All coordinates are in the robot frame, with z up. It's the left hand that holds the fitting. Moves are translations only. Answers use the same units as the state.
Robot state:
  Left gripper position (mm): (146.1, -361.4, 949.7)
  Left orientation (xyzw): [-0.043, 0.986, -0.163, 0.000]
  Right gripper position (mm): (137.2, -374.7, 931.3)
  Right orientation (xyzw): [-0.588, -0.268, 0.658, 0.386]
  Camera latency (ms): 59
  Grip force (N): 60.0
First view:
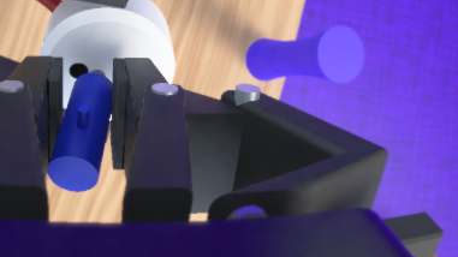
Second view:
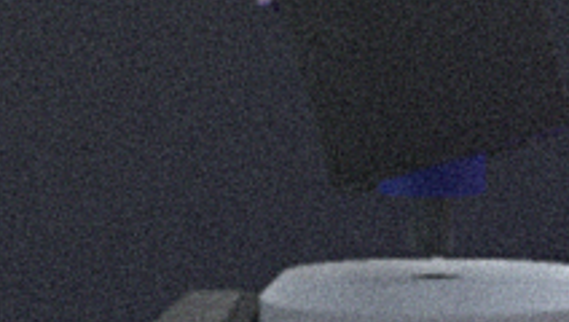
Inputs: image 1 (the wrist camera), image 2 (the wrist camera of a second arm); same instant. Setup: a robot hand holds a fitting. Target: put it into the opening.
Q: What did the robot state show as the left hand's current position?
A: (146.1, -361.4, 949.7)
